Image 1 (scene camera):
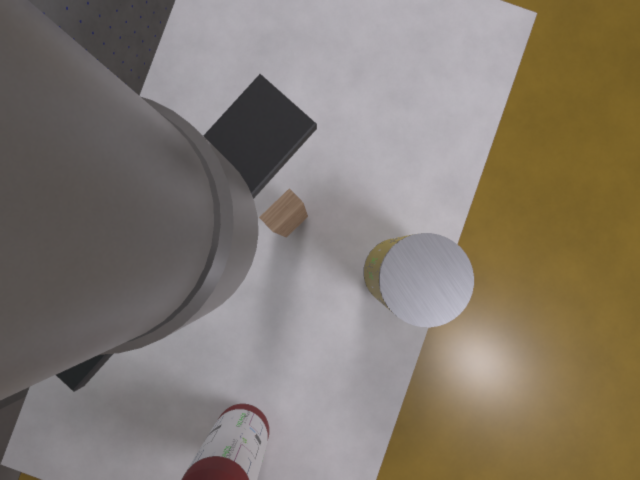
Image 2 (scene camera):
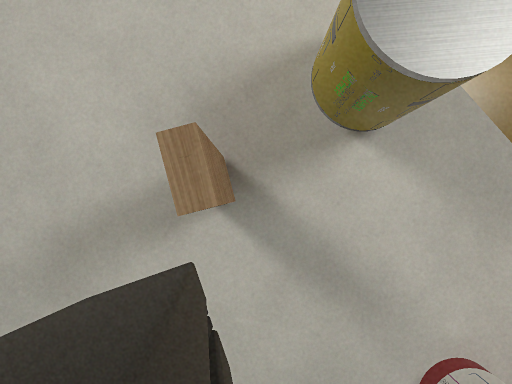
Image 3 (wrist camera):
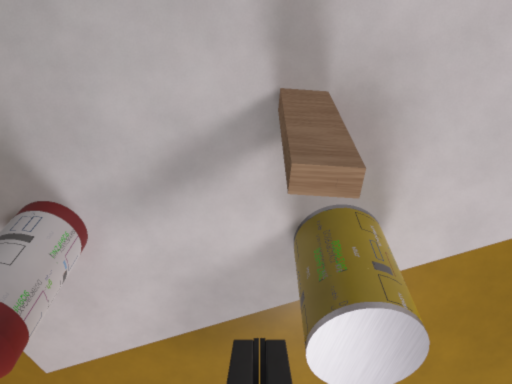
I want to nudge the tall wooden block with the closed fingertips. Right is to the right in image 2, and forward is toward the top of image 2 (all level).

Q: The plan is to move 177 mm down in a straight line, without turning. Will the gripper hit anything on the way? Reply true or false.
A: true
